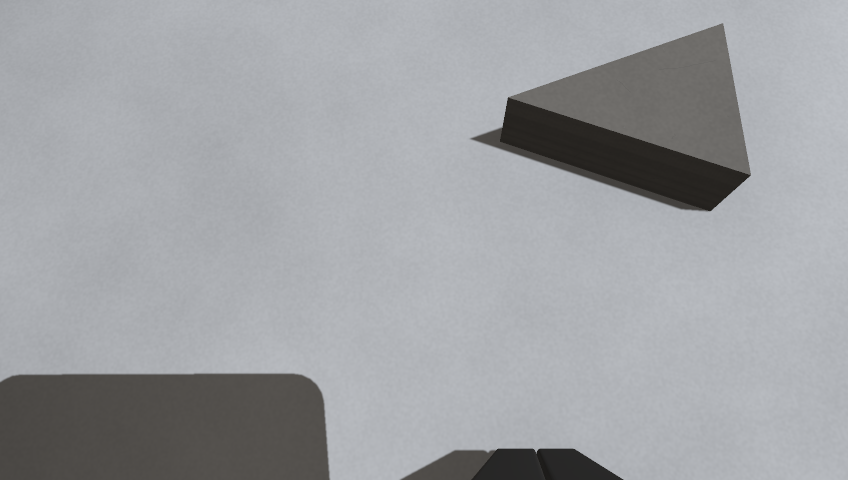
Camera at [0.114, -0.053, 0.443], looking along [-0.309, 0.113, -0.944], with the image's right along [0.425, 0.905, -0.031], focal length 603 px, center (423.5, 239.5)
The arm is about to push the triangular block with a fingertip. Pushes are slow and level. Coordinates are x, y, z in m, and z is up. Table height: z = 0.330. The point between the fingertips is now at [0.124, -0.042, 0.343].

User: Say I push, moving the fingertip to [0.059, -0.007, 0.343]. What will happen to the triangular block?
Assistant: It slides, and turns clockwise by about 35° (seen from above).
